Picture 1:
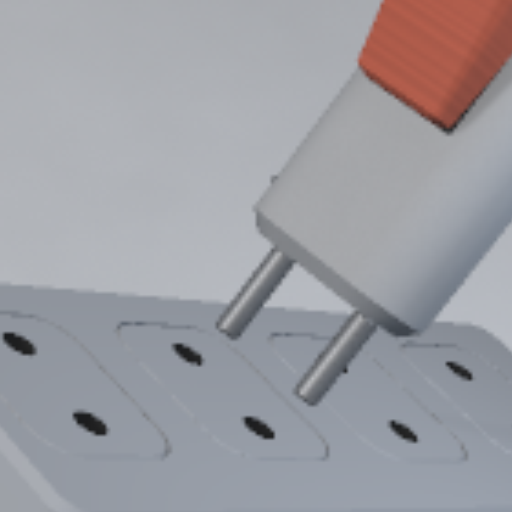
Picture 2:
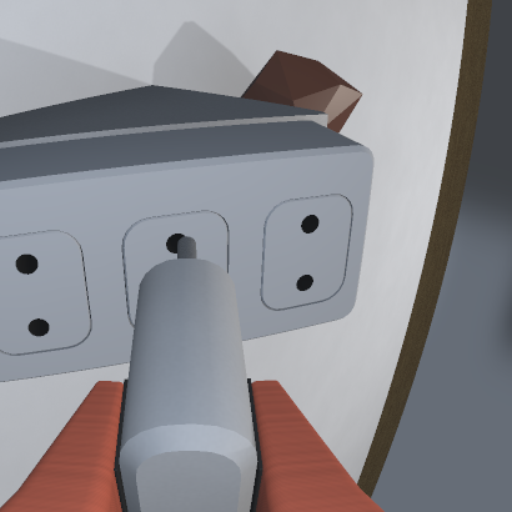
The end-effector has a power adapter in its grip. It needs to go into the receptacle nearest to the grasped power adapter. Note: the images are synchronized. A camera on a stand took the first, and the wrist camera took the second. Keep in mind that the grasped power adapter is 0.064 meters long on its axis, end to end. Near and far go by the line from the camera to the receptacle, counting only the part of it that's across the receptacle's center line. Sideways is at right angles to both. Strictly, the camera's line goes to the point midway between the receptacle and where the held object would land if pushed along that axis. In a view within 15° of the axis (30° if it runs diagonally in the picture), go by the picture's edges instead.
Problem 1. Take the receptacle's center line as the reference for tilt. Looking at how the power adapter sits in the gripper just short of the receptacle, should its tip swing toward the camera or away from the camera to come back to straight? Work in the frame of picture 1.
Its tip should swing 15.5° away from the camera.
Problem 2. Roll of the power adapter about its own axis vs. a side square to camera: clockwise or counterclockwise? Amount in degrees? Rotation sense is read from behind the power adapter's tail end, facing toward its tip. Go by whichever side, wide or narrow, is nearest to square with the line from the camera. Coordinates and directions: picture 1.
clockwise, 32.9 degrees
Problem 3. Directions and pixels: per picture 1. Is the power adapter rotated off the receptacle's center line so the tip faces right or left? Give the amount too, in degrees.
left, 5.2 degrees
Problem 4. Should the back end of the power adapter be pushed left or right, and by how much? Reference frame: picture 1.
Left, 5.2°
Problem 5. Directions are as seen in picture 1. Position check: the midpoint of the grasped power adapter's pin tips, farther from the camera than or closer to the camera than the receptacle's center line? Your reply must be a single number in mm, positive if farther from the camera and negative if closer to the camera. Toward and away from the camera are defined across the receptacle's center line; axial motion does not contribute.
-3
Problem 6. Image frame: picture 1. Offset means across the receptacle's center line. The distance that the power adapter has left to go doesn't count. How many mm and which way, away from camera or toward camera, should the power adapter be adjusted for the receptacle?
3 mm away from the camera.
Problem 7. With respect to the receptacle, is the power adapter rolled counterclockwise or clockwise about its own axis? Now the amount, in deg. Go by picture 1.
clockwise, 0.5 degrees
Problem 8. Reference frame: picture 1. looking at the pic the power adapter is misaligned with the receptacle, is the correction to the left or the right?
to the left
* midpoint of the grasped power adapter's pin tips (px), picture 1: x=263, y=365
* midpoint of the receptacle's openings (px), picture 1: x=223, y=390
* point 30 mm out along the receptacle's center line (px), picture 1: x=321, y=233
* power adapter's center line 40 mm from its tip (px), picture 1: x=427, y=152
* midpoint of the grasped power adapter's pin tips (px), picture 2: x=186, y=276
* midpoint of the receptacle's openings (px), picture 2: x=177, y=275
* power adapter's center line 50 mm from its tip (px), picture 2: x=188, y=437
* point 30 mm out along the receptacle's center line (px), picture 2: x=213, y=341
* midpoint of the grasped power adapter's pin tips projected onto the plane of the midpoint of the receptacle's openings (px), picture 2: x=178, y=261
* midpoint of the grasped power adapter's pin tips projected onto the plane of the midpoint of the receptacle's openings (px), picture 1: x=237, y=406
